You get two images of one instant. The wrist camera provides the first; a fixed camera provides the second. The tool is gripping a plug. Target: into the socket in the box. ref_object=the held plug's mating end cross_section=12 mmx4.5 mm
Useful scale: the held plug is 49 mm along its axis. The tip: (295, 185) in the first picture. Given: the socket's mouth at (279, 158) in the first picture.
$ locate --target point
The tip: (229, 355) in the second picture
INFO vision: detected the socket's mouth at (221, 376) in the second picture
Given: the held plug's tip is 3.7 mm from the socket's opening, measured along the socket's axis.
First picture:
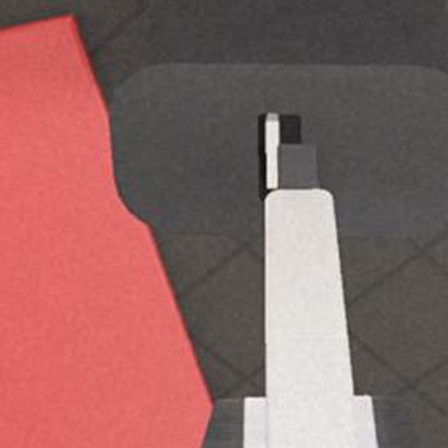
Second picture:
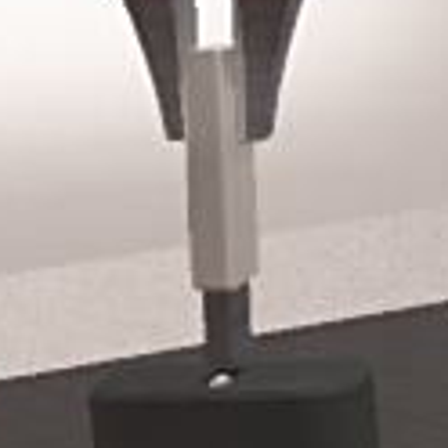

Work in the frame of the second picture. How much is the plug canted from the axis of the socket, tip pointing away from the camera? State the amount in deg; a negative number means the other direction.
1

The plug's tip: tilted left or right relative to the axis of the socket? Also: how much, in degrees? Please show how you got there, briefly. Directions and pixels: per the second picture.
Tip at (229, 355)
30 mm back along its center line: (221, 169)
If it were straight, that would be at (211, 169)
The difference has a component of 9.2 px right
At about 6.33 px/mm, that's 9.2 / 6.33 = 1.5 mm
Its rear end leans asin(1.5 / 30) = 3° that way, so its tip points left
Final answer: 3° left

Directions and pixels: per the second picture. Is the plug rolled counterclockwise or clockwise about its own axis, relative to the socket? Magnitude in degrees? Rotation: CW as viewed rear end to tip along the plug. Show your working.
Across its tip, its midline runs from (215, 354) to (242, 355)
Matched to the socket, that would run from (215, 354) to (242, 355)
So it's rolled about 0°
Final answer: 0°

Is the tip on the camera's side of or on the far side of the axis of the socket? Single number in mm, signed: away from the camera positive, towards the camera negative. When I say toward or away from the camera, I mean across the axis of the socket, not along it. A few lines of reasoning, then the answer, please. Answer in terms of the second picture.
The second picture: tip at (229, 355), socket at (221, 376)
The first picture: tip at (295, 185), socket at (279, 158)
Let g be the gap along the axis, d the offset away from the second picture's camera, and s the offset to the right in the second picture
s ≈ 1.5 mm
In the second picture it looks 3.3 mm out along the axis: 0.98 g + 0.2 d = 3.3
In the first picture it looks 3.0 mm out along the axis: 0.55 g - 0.77 d - 0.31 s = 3.0
Solving: g = 3.7 mm, d = -1.8 mm
Final answer: -1.8
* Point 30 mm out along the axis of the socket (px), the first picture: (268, 336)
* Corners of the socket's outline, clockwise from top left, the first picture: (257, 113), (301, 114), (300, 202), (259, 201)
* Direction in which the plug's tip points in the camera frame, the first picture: [-0.01, -0.40, 0.92]
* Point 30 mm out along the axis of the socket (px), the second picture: (204, 192)
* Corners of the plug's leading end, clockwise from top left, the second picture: (204, 362), (226, 347), (253, 347), (231, 363)
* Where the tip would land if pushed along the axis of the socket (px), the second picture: (231, 377)
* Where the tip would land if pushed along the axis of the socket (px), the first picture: (296, 168)

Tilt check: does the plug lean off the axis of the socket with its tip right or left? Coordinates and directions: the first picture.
Left
